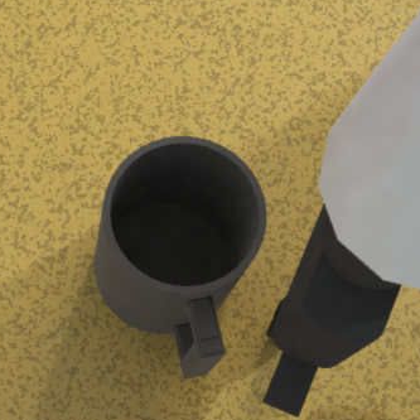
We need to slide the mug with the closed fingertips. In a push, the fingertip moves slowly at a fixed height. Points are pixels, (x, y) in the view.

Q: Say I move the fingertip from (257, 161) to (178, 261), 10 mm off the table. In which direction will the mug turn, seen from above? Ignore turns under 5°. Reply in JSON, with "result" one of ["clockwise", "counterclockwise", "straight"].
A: {"result": "straight"}
